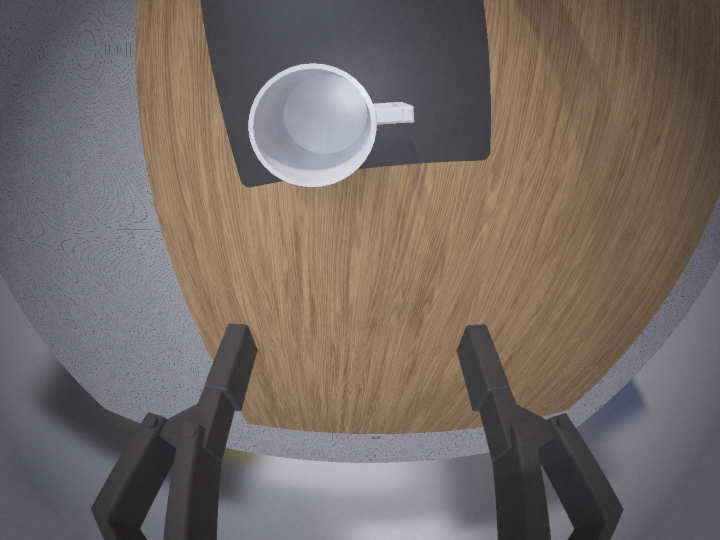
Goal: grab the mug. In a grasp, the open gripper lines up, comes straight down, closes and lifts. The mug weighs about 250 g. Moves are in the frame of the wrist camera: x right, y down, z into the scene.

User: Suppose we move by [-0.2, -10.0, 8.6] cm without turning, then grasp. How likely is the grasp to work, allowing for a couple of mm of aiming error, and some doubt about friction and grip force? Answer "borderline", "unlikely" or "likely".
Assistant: unlikely

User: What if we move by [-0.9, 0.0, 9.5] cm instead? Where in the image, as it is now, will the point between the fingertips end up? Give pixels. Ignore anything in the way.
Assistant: [344, 307]

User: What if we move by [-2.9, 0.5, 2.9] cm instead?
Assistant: [296, 335]

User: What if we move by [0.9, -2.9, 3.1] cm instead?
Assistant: [377, 263]

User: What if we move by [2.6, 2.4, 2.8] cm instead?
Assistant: [412, 372]
